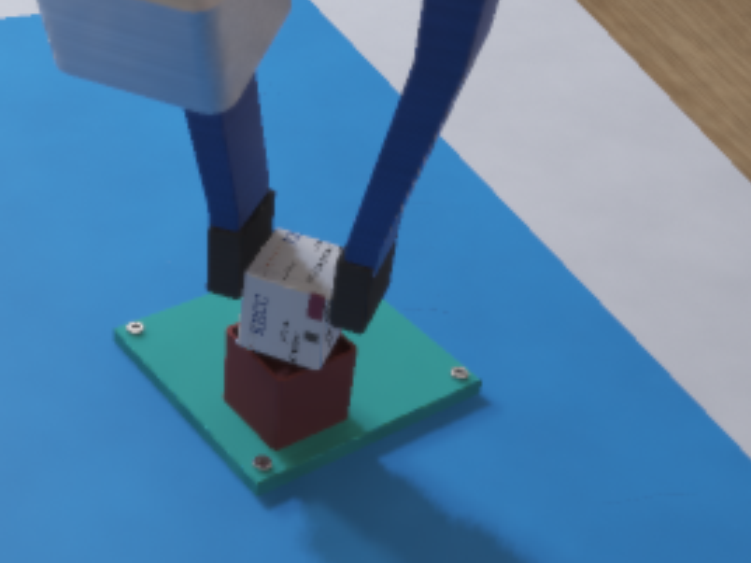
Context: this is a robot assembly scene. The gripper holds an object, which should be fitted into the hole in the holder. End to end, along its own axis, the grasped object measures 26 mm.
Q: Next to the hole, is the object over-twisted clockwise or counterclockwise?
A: counterclockwise
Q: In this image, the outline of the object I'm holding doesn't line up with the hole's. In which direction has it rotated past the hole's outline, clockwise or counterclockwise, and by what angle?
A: Counterclockwise, 34°.
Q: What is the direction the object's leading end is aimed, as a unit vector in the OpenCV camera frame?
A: [-0.09, 0.72, 0.69]
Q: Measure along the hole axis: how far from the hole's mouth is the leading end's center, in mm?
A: 1.7 mm
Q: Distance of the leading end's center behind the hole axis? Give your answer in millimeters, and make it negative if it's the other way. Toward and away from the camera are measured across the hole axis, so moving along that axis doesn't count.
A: 0.0
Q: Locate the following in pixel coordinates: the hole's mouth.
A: (291, 338)
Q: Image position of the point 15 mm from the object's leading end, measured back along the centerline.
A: (298, 293)
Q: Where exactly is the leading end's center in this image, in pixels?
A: (291, 334)
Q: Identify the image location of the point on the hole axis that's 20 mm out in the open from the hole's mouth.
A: (296, 283)
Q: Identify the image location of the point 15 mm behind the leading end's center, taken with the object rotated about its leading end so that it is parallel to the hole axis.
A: (295, 293)
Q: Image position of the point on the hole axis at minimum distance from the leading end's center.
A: (291, 334)
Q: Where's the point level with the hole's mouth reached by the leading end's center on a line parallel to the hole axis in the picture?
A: (291, 338)
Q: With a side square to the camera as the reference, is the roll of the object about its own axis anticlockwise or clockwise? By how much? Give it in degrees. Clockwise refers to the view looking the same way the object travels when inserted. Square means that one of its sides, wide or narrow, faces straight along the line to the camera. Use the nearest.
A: 15° clockwise
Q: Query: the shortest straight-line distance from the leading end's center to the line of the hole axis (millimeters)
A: 0.0
